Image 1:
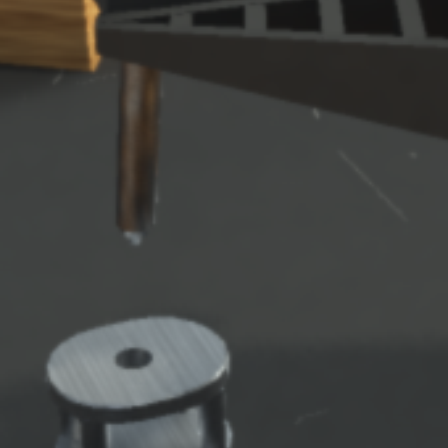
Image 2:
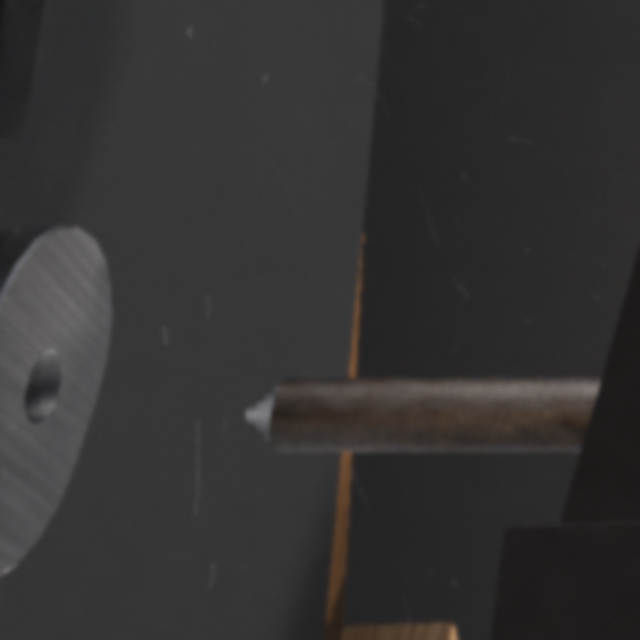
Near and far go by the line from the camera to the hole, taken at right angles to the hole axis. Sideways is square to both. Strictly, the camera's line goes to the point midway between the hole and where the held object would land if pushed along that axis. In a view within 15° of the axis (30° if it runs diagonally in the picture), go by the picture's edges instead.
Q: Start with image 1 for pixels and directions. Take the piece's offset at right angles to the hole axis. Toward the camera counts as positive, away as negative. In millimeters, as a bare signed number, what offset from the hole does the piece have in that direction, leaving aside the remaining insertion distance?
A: -2.9
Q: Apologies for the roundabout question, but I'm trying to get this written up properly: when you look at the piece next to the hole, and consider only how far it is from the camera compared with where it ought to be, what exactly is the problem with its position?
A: It's too far from the camera
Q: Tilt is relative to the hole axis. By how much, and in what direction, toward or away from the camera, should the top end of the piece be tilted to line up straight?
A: 6.5° away from the camera
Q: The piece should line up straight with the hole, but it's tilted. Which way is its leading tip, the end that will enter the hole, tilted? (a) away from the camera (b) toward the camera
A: a
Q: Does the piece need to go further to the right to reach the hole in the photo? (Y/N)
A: N
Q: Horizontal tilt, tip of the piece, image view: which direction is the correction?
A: Right
